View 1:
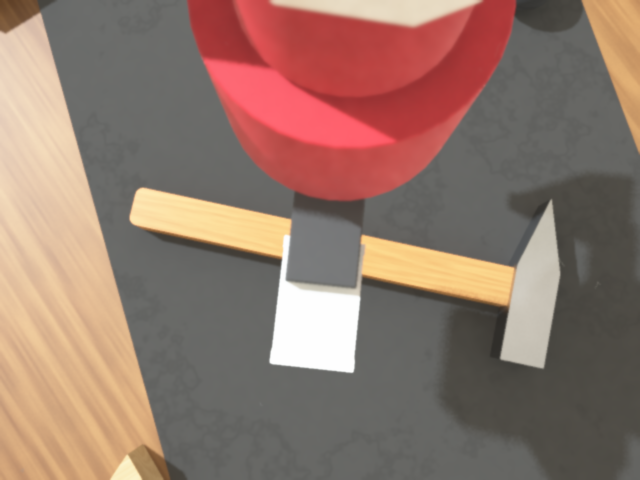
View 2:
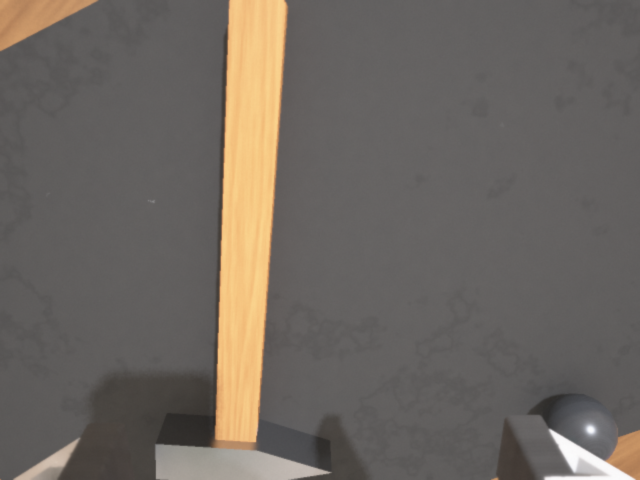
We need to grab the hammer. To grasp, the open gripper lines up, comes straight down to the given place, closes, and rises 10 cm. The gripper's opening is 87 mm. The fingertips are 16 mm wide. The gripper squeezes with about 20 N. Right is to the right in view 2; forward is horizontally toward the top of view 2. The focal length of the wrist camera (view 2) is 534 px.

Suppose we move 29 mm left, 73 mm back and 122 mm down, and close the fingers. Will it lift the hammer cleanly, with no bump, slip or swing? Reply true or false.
true

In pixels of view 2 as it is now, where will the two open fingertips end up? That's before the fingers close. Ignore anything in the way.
(168, 383) and (343, 380)

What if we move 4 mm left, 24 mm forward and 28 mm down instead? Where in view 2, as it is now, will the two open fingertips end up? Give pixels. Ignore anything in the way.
(138, 305) and (462, 300)

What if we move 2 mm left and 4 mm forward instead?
(118, 441) and (490, 434)

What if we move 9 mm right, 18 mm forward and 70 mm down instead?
(212, 259) and (464, 255)

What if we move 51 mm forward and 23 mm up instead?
(44, 309) and (585, 301)

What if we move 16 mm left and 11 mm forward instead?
(53, 415) and (435, 408)
